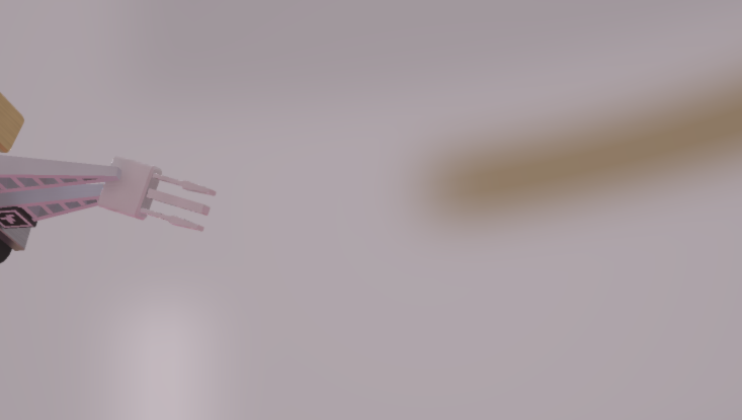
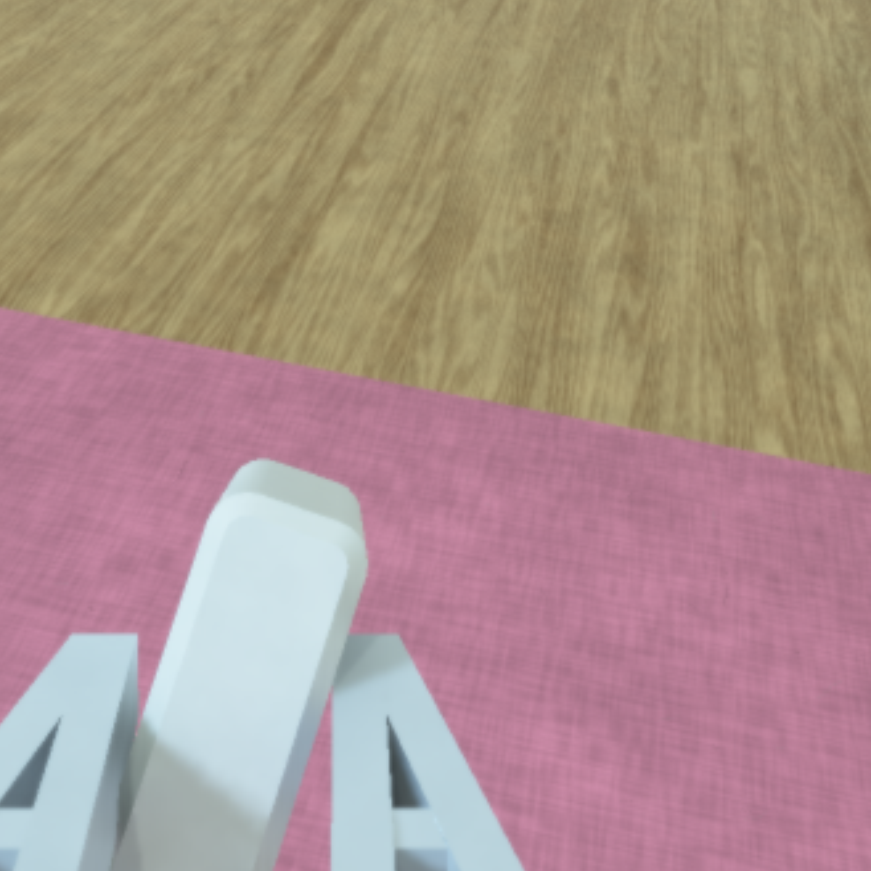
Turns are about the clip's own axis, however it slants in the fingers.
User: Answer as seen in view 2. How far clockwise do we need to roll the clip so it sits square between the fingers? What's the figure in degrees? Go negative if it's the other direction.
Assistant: -18.4
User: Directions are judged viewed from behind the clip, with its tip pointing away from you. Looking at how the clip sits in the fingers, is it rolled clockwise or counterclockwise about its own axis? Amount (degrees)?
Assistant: Clockwise, 18.4°
